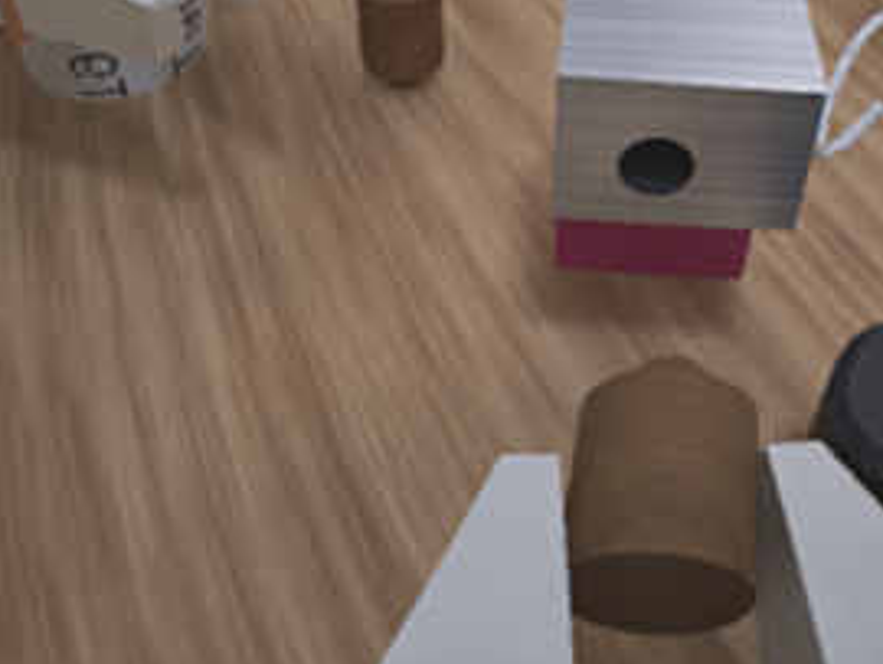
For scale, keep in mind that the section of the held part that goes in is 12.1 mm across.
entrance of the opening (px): [656, 167]
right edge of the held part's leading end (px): [709, 378]
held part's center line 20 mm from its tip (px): [661, 514]
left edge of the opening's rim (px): [616, 168]
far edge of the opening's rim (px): [656, 196]
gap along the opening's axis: 42.5 mm
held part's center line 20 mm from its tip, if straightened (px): [671, 515]
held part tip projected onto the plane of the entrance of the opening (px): [668, 157]

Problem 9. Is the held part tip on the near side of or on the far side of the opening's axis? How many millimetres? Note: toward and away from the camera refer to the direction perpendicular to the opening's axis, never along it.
2.0 mm to the near side

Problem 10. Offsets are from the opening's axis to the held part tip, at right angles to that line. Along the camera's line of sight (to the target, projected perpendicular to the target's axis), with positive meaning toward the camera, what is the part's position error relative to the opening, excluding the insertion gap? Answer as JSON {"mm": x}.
{"mm": 2.0}

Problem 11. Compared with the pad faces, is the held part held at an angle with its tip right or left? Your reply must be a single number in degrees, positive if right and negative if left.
10

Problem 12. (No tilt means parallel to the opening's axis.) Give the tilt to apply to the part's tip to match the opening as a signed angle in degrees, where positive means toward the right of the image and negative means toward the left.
-3°

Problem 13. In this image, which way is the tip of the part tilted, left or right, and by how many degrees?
Right, 3 degrees
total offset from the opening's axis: 2.9 mm
